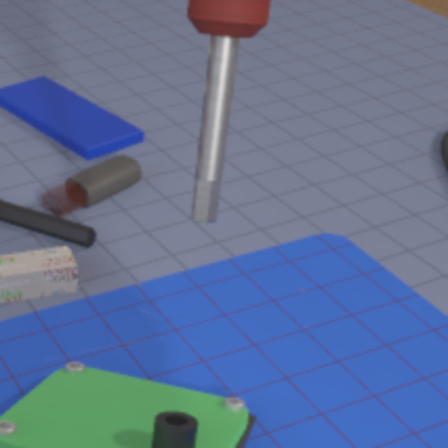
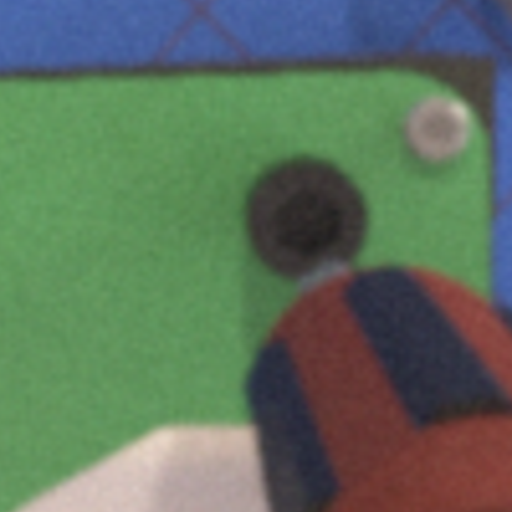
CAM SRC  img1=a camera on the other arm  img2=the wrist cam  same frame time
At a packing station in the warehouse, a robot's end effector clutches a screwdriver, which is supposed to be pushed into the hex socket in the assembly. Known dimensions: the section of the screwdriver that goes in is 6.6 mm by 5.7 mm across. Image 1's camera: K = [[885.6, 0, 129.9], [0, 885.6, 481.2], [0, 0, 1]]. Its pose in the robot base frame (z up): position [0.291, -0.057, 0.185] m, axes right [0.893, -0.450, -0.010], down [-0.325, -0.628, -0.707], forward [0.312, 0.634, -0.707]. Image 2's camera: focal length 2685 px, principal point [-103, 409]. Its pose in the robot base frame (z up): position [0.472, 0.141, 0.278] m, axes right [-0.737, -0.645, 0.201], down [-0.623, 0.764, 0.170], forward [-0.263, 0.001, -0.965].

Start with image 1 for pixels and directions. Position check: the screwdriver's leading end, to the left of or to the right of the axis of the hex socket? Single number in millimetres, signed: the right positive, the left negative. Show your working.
Leading end at [203, 220], hex socket at [176, 420]
Gap along the axis ≈ 53.8 mm
Pushed straight in, it lands at [178, 418]
Its miss has a component of 1.3 px to the right
Scale that way ≈ 3.65 px/mm
Offset = 1.3 / 3.65 = 0.4 mm
Answer: +0.4
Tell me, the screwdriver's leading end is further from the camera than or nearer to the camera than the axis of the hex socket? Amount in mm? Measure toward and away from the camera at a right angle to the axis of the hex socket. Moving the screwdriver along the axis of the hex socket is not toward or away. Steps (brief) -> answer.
Leading end at [203, 220], hex socket at [176, 420]
Gap along the axis ≈ 53.8 mm
Pushed straight in, it lands at [178, 418]
Its miss has a component of 2.1 px further from the camera
Scale that way ≈ 1.55 px/mm
Offset = 2.1 / 1.55 = 1.4 mm
Answer: further, 1.4 mm
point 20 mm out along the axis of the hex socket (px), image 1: [185, 351]
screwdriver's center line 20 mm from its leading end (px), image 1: [213, 134]
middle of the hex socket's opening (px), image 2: [308, 223]
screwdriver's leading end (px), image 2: [333, 300]
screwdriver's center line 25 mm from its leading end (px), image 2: [361, 353]
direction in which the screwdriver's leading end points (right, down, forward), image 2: [0.08, -0.19, 0.98]
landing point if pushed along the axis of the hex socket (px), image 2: [293, 223]
